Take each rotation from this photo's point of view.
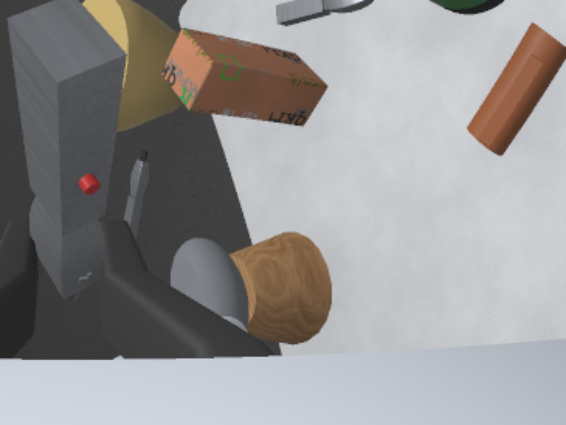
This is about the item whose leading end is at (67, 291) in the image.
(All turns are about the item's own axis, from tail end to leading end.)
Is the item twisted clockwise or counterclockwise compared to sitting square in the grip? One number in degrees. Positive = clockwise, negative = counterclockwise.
-30

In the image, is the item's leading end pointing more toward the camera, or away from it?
Away

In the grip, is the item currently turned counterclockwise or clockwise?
Counterclockwise
